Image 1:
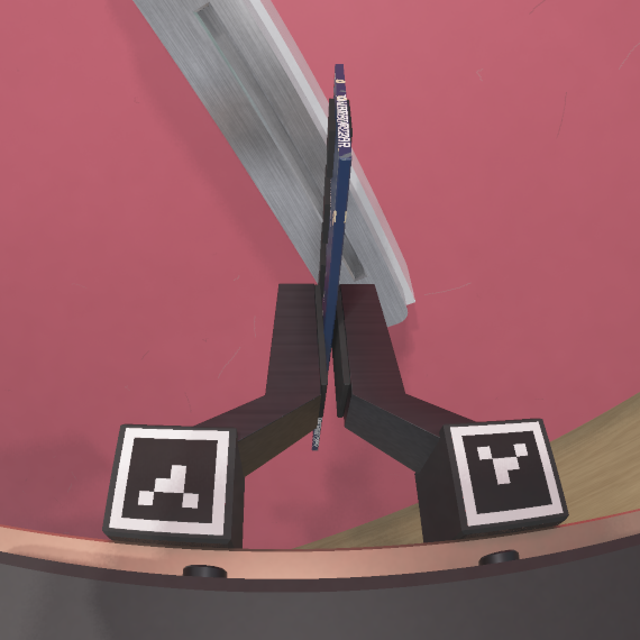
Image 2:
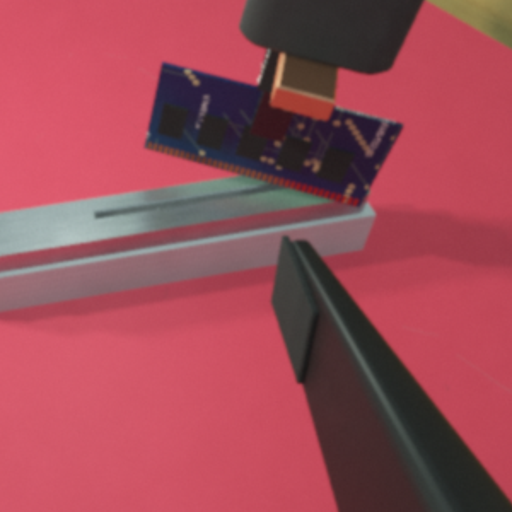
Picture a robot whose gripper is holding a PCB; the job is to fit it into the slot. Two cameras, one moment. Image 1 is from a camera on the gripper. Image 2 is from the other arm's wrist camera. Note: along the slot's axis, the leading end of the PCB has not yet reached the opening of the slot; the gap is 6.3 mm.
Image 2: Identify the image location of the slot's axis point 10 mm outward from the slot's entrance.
[206, 178]

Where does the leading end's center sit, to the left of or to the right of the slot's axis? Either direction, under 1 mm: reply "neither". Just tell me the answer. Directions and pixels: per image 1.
Right

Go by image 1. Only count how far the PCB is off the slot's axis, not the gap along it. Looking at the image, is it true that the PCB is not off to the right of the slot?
No

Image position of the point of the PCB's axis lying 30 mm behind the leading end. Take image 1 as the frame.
[327, 315]

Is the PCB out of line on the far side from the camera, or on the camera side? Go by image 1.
On the far side from the camera, 14.3 mm.

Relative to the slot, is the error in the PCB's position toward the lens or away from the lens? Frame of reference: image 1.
Away from the lens

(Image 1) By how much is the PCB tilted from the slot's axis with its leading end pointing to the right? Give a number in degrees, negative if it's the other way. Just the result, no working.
1

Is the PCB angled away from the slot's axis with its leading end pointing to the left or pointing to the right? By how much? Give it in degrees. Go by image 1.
Right, 1°

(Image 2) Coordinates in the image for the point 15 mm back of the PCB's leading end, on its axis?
[260, 146]

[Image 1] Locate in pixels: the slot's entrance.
[292, 155]

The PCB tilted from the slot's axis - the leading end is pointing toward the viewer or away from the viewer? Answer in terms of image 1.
Toward

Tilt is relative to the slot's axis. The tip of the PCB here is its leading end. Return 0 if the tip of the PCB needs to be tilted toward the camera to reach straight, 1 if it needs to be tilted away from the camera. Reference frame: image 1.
1

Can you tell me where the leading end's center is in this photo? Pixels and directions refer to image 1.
[328, 222]

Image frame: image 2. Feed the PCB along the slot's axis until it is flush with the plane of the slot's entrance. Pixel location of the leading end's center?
[246, 188]

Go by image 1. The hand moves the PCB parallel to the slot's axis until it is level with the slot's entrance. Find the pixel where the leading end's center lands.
[328, 209]

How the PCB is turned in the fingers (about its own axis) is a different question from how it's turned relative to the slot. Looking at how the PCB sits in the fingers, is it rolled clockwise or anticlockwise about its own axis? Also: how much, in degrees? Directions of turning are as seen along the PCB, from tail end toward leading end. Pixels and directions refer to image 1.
0°

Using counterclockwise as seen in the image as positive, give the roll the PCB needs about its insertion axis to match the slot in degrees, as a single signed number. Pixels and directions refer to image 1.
29

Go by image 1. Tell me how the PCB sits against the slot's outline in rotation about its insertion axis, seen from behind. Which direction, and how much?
Clockwise, 29 degrees

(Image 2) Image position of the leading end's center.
[249, 176]

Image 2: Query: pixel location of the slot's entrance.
[203, 197]

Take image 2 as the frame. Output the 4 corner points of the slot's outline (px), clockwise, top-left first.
[95, 211], [304, 178], [308, 184], [97, 217]

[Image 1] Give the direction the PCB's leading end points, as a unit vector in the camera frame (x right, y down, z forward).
[0.08, -0.76, 0.65]

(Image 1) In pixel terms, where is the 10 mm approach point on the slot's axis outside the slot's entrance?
[290, 173]

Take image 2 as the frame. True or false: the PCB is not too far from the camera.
False

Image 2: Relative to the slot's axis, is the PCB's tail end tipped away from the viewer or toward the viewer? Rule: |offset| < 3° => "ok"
ok
